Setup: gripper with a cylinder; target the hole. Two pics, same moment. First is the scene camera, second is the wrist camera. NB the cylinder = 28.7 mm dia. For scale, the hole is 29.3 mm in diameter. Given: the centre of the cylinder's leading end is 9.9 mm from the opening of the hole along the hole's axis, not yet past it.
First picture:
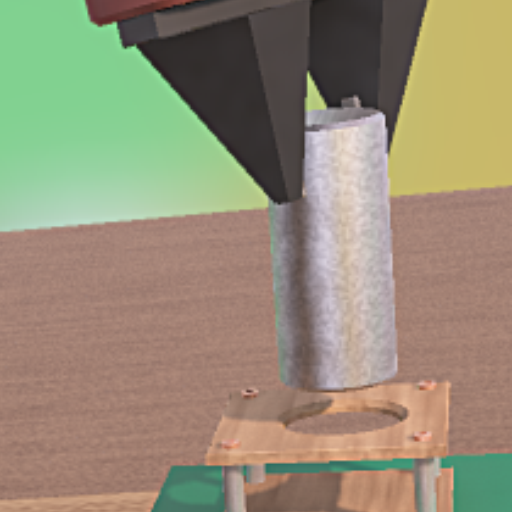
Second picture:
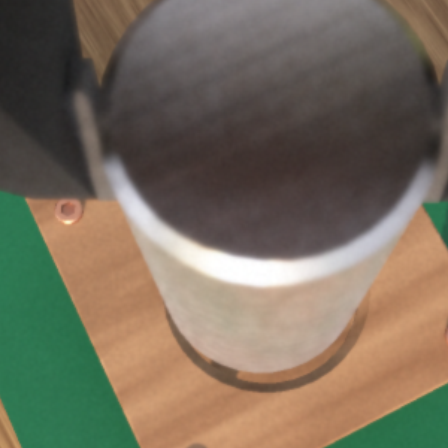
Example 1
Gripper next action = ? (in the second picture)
Move the cylinder 1.0 mm right. Then push it straight in.
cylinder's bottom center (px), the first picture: [338, 378]
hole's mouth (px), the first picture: [342, 416]
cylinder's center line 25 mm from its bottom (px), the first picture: [332, 279]
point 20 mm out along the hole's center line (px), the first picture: [337, 338]
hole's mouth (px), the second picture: [266, 287]
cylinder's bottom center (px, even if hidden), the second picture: [261, 275]
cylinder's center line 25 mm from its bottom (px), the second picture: [263, 231]
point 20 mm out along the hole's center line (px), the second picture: [269, 258]
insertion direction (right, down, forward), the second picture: [-0.01, 0.26, 0.97]
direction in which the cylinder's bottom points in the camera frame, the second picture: [-0.01, 0.26, 0.97]
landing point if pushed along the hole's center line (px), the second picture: [260, 288]
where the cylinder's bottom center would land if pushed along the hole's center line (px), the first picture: [340, 417]

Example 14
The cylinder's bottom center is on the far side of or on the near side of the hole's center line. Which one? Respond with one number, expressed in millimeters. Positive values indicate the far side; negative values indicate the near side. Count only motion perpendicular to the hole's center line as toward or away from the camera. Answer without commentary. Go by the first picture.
-0.9
